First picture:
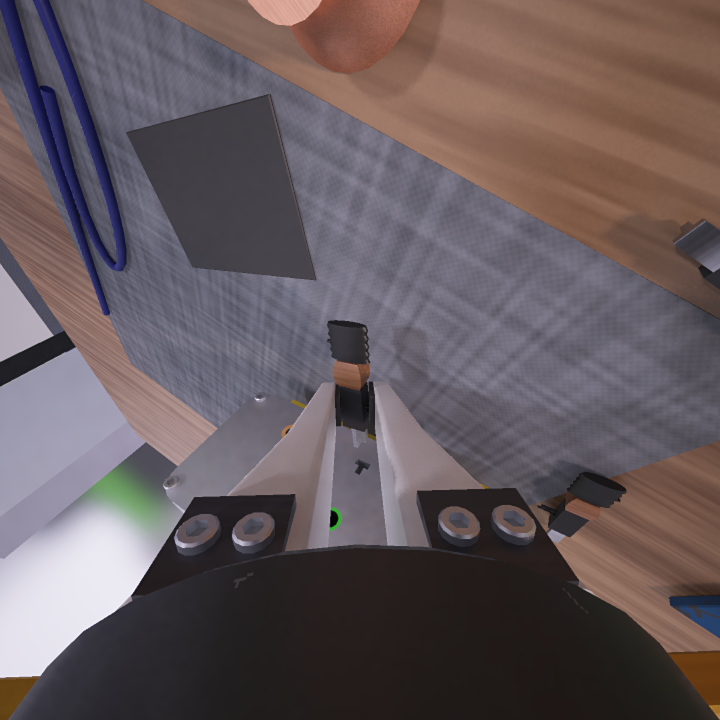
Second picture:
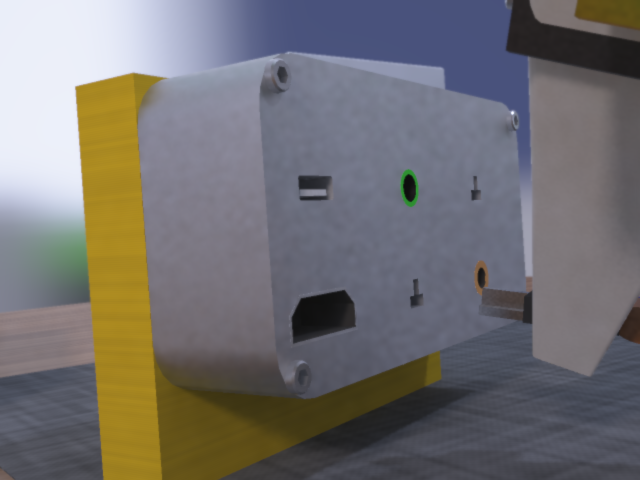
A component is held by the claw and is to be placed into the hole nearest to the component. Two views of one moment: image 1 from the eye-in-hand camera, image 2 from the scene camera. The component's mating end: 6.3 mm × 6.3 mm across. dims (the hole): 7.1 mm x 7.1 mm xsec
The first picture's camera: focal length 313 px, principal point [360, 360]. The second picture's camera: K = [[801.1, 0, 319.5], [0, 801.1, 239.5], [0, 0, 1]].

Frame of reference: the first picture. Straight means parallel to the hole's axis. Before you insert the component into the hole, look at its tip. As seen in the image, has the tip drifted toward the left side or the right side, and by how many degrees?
The right side, 2.3 degrees
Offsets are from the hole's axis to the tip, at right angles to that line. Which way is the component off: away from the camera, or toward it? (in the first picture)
away
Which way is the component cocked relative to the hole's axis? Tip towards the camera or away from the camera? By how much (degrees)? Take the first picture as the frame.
Towards, 11.2 degrees
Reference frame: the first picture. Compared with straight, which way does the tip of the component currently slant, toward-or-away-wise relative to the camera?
Toward the camera
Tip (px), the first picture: [358, 442]
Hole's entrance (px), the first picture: [360, 467]
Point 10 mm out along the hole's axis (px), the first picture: [360, 456]
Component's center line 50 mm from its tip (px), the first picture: [348, 344]
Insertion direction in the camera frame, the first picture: [0.03, 0.74, 0.67]
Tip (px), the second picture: [482, 299]
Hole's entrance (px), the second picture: [416, 293]
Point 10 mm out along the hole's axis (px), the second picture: [452, 292]
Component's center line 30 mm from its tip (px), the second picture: [612, 316]
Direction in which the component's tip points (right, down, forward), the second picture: [-0.89, -0.09, 0.44]
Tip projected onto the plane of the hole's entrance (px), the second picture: [419, 300]
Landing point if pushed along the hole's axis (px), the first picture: [359, 462]
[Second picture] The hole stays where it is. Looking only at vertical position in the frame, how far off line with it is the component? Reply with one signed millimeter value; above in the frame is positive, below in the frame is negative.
-1.8 mm
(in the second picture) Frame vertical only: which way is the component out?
Toward the bottom
